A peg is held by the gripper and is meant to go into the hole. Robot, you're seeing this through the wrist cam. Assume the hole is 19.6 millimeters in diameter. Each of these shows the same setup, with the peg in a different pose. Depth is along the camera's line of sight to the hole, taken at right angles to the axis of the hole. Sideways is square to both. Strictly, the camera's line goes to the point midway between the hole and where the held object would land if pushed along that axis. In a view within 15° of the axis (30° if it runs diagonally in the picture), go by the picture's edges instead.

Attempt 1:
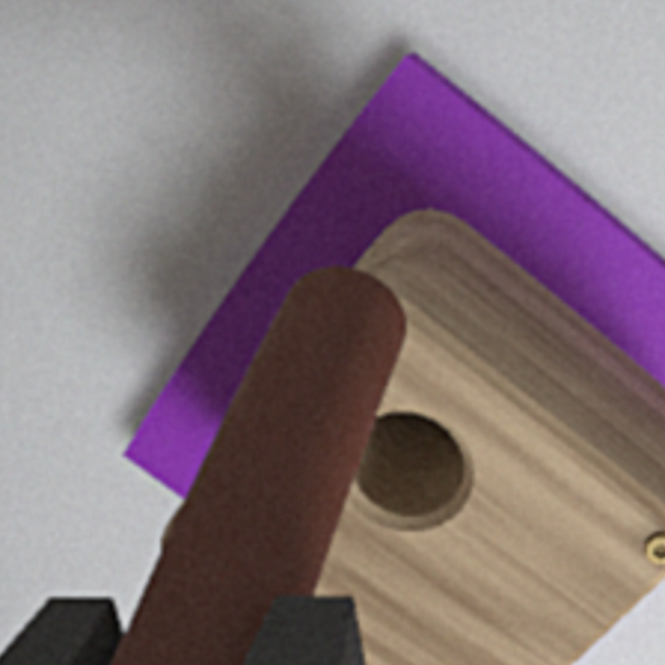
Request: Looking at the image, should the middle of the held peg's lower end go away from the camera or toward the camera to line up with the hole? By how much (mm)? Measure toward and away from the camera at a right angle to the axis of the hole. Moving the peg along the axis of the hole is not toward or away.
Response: away, 22.1 mm
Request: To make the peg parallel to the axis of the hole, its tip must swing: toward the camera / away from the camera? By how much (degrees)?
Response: away, 14 degrees
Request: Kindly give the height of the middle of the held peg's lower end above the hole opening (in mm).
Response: 8.8 mm

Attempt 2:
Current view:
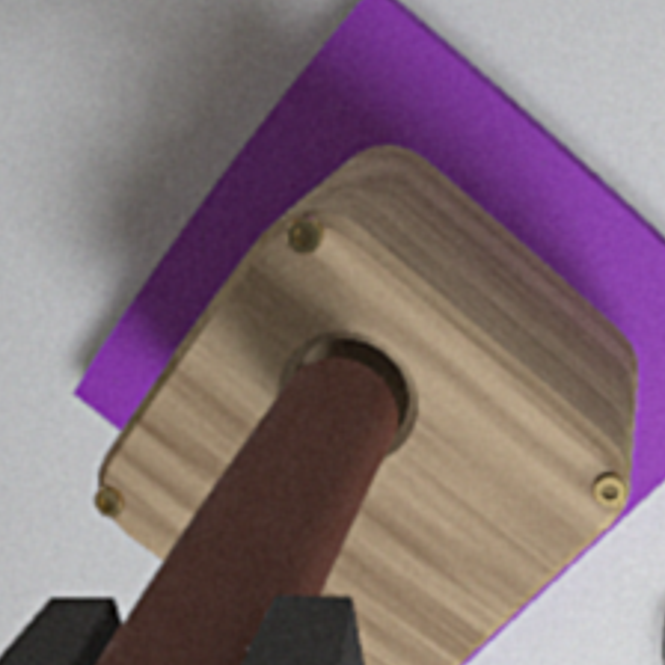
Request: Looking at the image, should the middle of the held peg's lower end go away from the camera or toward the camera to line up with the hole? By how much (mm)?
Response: 0.0 mm
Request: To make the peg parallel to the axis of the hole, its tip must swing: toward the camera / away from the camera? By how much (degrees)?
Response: 0 degrees
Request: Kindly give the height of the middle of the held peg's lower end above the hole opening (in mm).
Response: 5.6 mm

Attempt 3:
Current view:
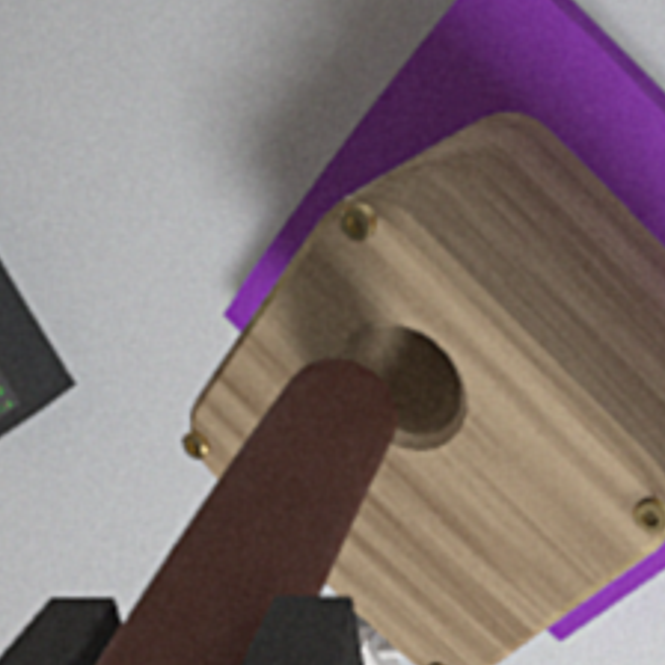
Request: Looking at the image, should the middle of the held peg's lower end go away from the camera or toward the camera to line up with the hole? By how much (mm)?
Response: toward, 5.5 mm
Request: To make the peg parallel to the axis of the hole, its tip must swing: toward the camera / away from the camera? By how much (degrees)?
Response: toward, 17 degrees
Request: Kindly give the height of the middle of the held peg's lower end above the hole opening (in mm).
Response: 9.0 mm

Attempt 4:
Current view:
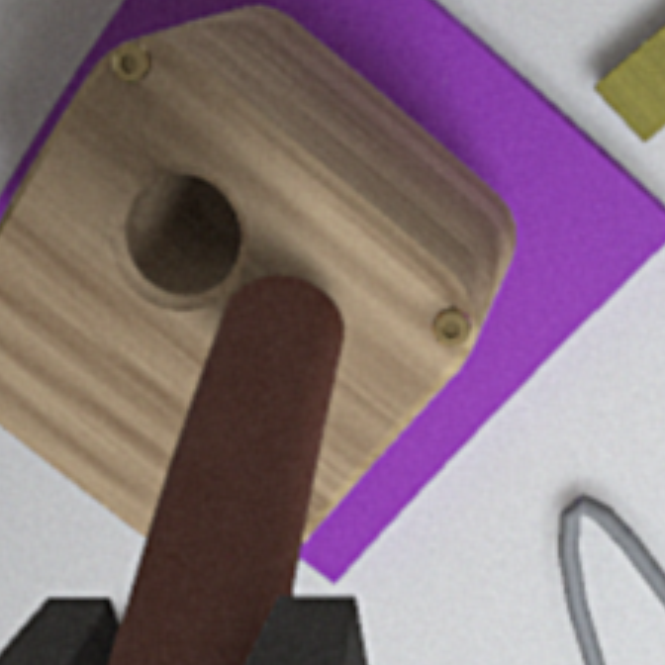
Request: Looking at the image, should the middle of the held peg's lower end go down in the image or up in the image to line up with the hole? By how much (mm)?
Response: up, 14.9 mm
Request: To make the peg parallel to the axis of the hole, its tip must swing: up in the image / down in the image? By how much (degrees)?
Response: down, 14 degrees
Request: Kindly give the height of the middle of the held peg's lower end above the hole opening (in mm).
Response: 2.6 mm

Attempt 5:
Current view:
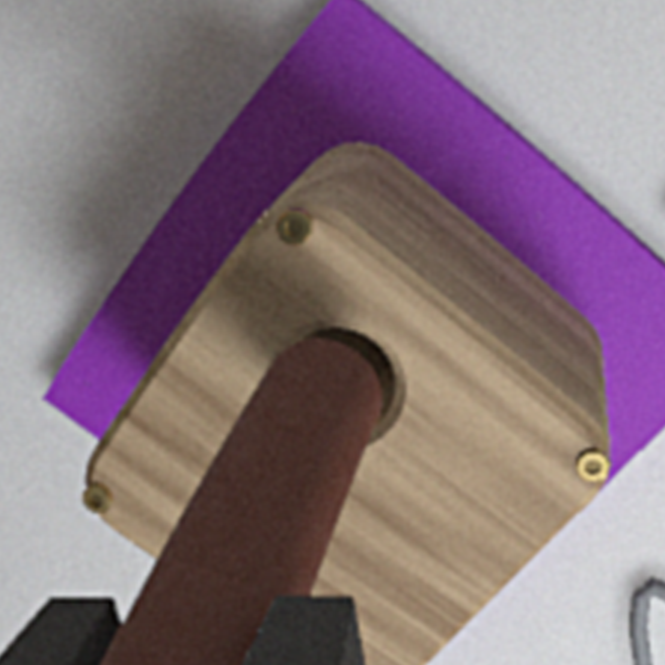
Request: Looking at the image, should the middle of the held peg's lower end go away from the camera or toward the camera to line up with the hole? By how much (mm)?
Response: away, 2.8 mm
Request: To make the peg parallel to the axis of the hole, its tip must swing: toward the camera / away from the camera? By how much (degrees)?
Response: away, 4 degrees
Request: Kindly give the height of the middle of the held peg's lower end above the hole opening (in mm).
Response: 10.8 mm

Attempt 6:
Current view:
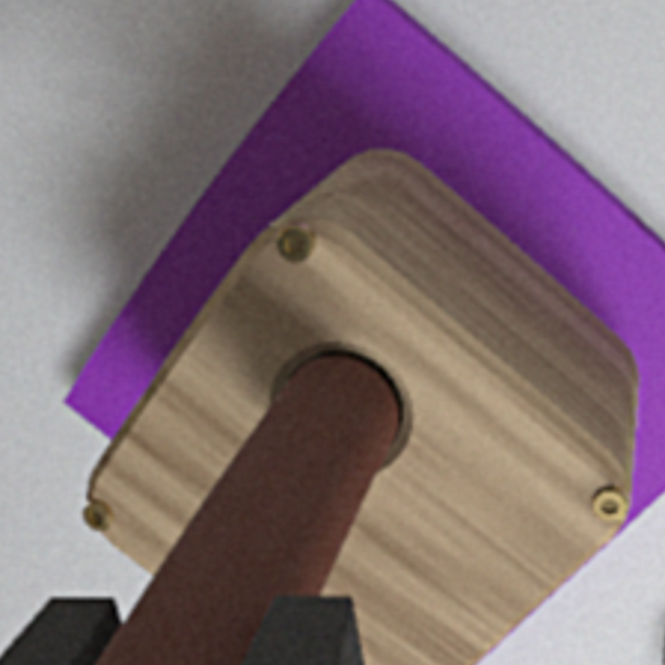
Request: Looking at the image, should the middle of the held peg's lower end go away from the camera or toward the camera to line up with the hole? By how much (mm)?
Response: toward, 0.3 mm
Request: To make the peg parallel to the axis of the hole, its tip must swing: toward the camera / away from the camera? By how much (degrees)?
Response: 0 degrees
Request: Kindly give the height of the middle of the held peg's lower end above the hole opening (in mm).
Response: 0.2 mm

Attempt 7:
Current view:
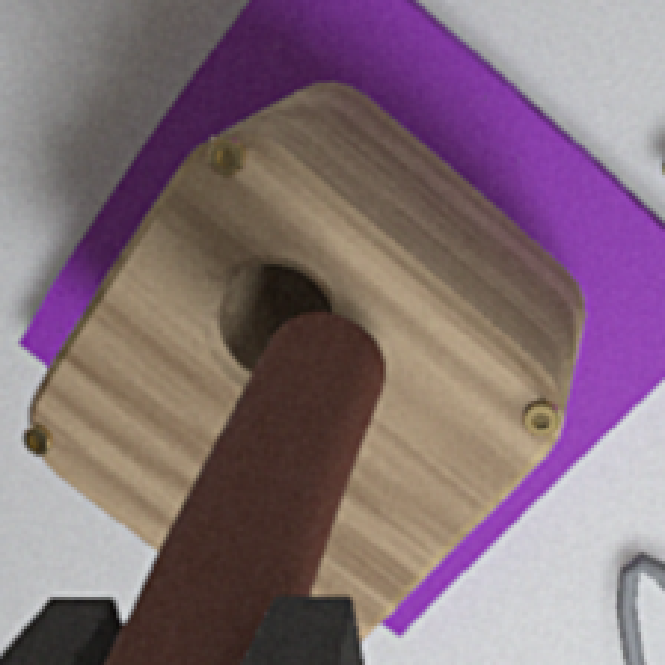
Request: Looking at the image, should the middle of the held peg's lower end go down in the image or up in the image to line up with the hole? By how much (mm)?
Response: up, 5.6 mm
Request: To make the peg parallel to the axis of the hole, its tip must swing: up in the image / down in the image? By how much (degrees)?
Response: down, 7 degrees
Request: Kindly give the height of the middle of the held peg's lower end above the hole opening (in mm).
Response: 4.0 mm

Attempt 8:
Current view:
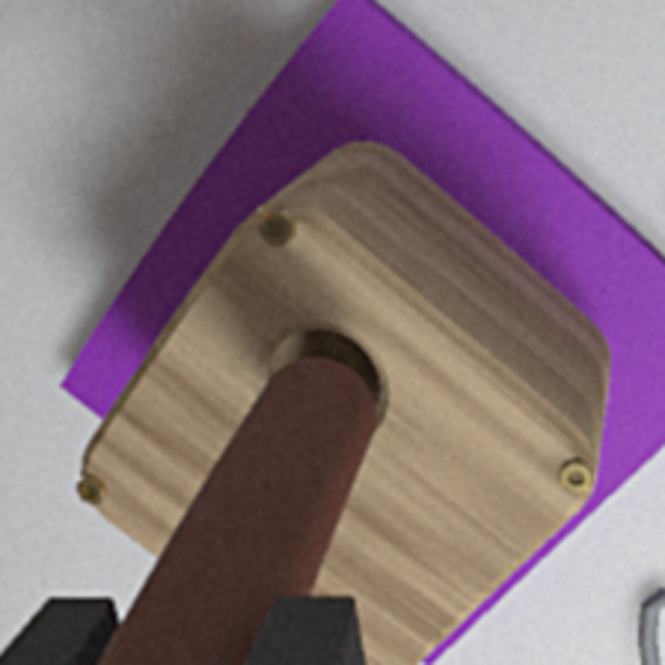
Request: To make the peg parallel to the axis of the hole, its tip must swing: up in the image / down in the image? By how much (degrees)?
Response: 0 degrees
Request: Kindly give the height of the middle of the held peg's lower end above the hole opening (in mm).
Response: 10.0 mm
